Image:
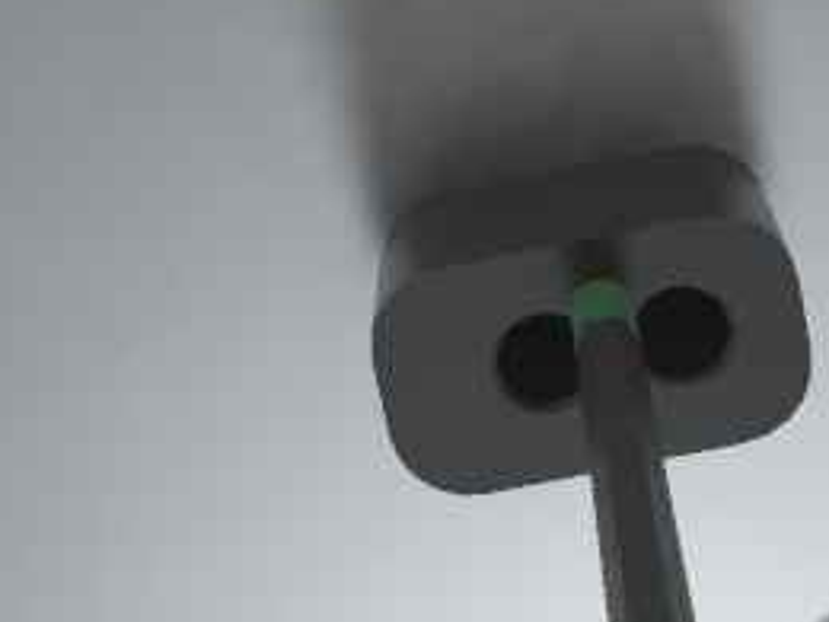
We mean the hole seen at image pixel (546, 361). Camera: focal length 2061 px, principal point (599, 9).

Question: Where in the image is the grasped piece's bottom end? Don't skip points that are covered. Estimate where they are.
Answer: (601, 306)
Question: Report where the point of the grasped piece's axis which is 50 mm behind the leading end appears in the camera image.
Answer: (630, 490)
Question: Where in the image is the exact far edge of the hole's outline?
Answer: (551, 406)
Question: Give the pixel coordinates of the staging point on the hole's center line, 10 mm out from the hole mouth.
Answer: (549, 394)
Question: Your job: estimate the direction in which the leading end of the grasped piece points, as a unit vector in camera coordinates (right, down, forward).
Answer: [-0.06, -0.24, 0.97]
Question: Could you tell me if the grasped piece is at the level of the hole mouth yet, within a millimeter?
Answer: yes
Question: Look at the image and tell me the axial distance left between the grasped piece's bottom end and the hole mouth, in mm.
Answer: 0.1 mm
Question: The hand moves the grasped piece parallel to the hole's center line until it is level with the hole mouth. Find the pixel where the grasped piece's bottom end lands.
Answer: (601, 305)
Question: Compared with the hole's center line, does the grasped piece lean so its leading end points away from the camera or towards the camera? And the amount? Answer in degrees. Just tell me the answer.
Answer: 0°
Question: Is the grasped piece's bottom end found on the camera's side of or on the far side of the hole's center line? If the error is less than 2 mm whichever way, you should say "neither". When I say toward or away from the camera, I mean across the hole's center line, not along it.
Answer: camera's side
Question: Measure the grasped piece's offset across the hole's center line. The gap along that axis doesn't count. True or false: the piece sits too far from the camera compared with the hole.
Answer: False
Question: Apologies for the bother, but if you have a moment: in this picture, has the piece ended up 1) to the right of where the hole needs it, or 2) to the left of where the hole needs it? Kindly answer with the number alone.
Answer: 1
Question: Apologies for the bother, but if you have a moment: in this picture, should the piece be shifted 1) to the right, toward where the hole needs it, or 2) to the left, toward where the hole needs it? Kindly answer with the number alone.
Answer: 2
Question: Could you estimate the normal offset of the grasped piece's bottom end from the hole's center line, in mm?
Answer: 10.2 mm
